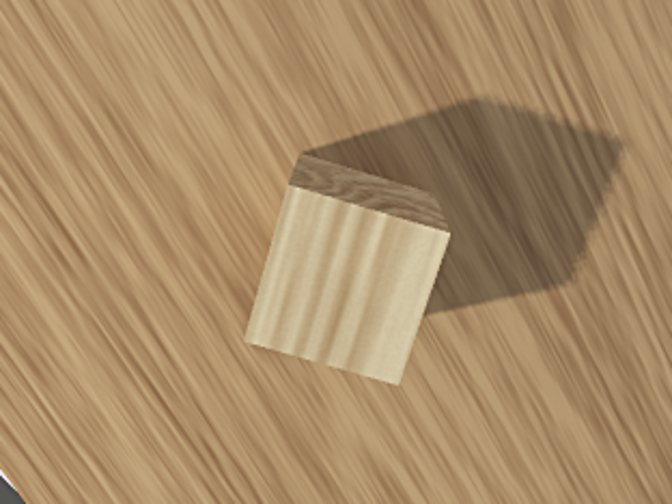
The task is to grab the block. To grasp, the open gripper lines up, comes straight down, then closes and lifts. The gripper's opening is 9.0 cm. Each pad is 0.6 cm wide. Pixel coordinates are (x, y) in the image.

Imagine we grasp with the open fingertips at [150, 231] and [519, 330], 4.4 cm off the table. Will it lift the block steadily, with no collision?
Yes
